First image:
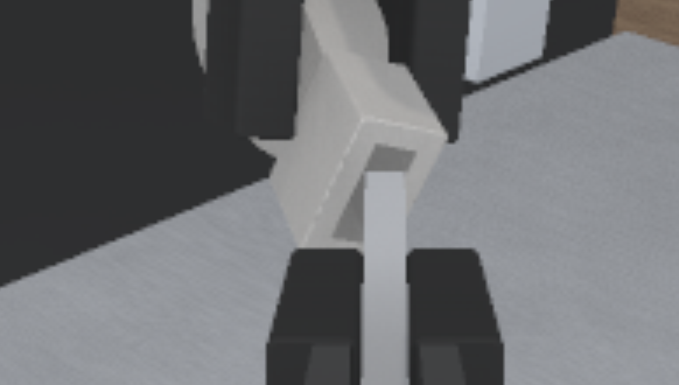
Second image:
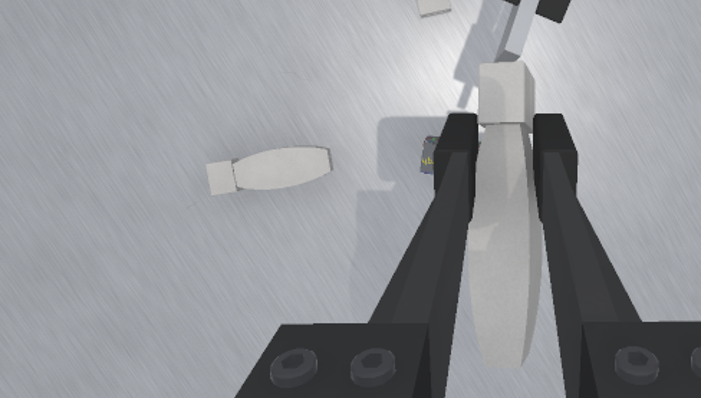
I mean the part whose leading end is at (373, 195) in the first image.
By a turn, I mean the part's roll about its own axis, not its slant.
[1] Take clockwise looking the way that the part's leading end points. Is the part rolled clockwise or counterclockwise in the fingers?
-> counterclockwise
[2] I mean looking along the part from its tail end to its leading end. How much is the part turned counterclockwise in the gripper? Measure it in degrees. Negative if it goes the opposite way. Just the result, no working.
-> 11
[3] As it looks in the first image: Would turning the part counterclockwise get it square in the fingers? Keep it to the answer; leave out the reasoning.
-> yes
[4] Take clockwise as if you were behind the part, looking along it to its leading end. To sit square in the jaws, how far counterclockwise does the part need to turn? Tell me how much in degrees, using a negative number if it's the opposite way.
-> -11
